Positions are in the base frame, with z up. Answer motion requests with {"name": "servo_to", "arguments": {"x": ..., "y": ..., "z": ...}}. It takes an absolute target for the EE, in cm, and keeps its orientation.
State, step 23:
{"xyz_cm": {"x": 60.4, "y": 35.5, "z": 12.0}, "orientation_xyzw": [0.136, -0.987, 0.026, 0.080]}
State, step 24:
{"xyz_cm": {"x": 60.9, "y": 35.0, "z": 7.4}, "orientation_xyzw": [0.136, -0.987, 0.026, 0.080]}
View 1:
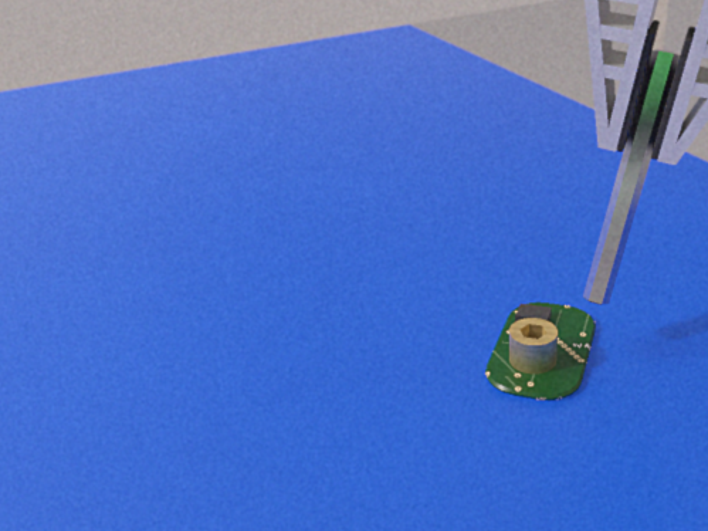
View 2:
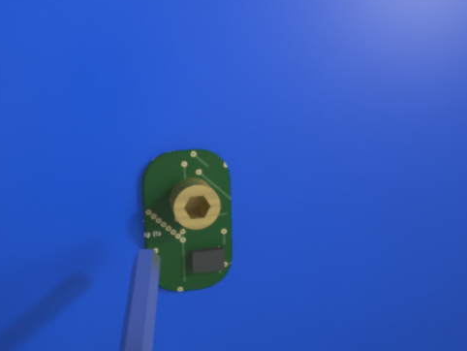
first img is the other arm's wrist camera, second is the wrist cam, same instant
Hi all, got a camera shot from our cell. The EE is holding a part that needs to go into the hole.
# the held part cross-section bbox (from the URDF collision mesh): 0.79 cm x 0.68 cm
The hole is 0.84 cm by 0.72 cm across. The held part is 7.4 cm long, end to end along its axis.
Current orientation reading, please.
[0.136, -0.987, 0.026, 0.080]
